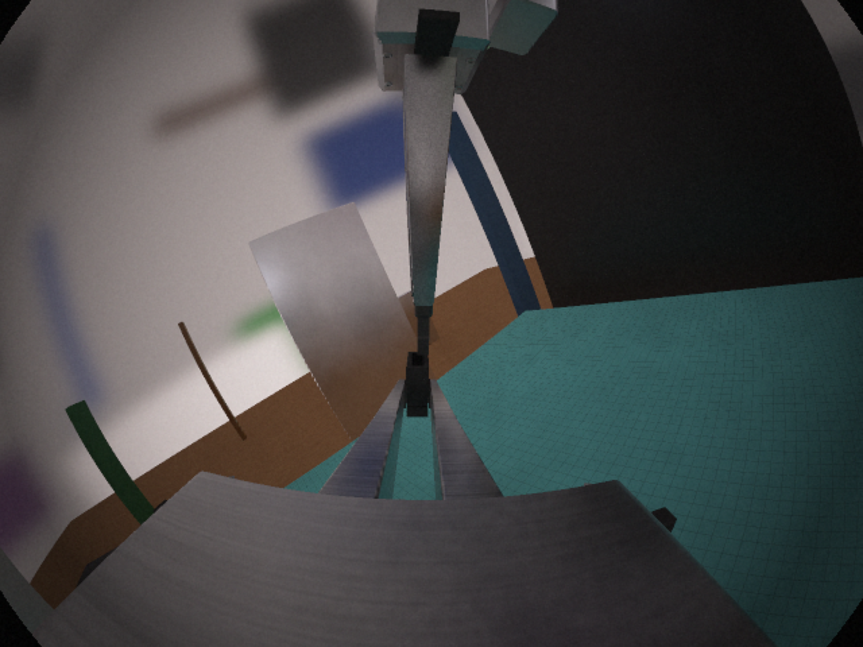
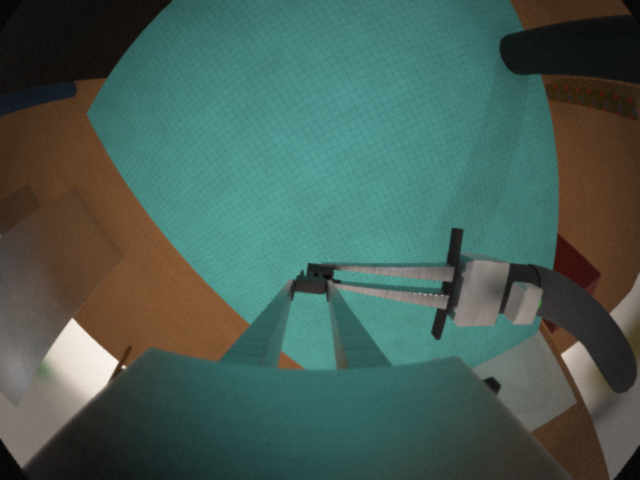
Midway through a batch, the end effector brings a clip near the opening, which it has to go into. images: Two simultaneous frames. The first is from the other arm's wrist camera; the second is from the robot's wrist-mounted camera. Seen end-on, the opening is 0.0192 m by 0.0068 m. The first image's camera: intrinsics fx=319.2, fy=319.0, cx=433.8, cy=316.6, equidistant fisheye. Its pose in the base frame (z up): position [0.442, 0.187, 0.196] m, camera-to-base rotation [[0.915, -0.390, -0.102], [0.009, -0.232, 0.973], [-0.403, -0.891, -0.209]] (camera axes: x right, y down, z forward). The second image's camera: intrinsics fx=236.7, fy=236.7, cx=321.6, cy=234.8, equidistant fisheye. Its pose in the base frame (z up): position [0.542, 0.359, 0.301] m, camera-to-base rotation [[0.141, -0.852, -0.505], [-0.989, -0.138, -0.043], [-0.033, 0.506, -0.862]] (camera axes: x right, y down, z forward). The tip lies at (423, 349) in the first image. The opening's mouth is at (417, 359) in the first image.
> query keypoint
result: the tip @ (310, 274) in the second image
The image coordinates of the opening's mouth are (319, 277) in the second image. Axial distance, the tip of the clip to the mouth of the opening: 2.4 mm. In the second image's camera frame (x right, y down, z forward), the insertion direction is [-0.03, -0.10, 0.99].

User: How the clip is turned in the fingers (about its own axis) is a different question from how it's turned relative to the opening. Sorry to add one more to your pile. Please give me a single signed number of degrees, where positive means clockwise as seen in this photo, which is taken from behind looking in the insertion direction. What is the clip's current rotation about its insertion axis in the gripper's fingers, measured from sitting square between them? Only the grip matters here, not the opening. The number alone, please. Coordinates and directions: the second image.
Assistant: 5
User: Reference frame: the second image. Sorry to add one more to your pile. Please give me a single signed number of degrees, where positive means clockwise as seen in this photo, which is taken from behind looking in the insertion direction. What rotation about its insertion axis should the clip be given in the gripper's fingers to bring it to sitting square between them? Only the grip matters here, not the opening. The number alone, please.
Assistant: -5
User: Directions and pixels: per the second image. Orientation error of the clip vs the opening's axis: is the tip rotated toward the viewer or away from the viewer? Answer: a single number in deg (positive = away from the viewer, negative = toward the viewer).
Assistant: 0
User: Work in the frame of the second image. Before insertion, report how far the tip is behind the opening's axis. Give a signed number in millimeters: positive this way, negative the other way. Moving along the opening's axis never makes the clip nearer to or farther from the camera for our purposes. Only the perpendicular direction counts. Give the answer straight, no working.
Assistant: -3.6
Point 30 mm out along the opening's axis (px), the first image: (418, 303)
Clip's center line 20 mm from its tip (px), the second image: (310, 281)
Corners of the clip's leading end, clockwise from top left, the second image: (301, 269), (321, 271), (320, 278), (300, 276)
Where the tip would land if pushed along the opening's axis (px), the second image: (311, 273)
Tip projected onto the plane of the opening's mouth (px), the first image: (423, 353)
